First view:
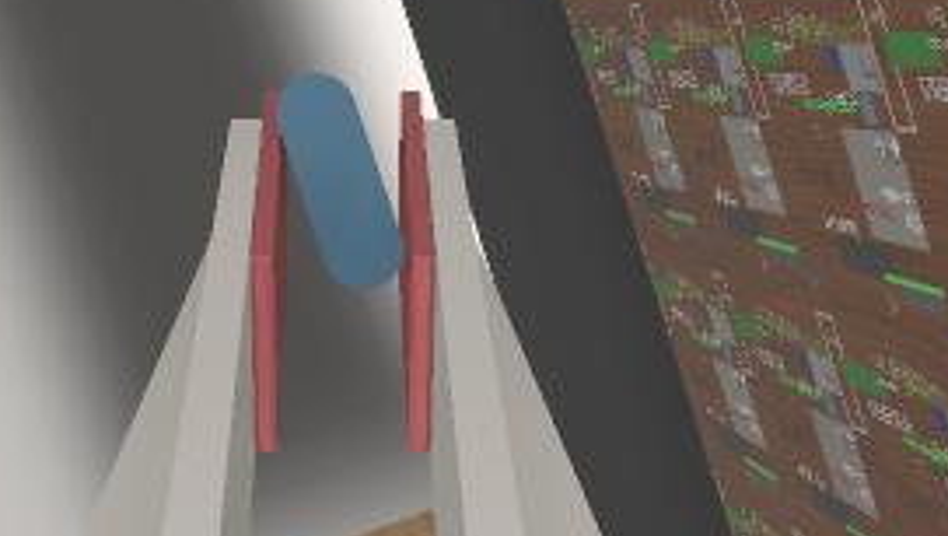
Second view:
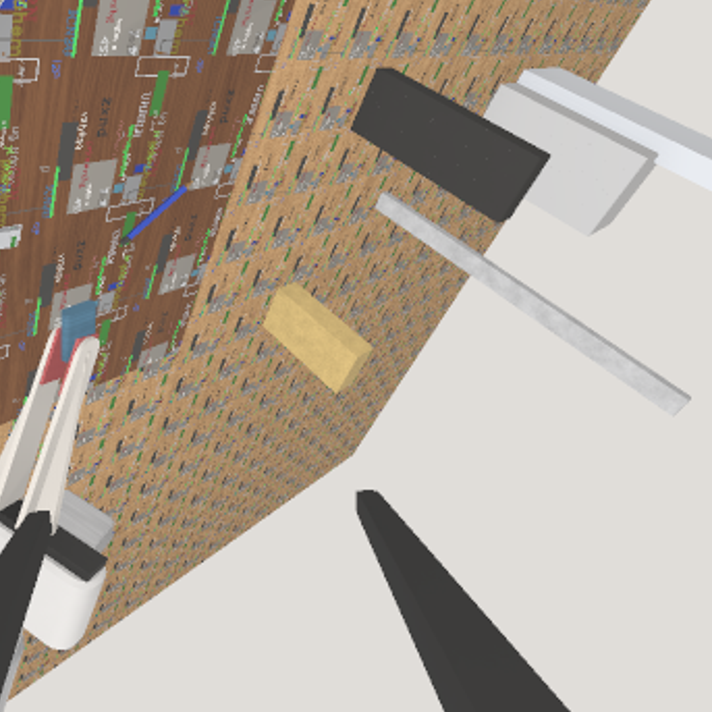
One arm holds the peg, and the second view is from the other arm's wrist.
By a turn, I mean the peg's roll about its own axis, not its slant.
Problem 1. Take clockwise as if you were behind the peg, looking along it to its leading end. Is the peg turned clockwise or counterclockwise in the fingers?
Counterclockwise

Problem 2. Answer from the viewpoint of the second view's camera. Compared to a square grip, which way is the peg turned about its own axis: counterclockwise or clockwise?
Clockwise
